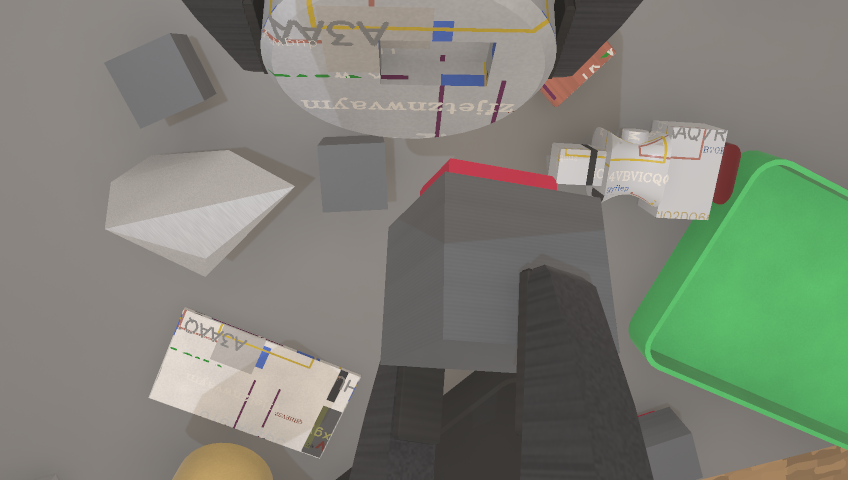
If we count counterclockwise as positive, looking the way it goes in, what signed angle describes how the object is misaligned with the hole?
-19.6°
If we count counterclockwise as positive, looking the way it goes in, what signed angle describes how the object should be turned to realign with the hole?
19.6°
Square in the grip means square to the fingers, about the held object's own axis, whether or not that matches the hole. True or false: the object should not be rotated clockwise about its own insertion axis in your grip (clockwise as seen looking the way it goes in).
False
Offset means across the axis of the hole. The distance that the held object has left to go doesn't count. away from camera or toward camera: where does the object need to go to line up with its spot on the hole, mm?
away from camera, 9 mm
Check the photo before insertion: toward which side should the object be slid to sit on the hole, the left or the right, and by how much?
The left, 9 mm
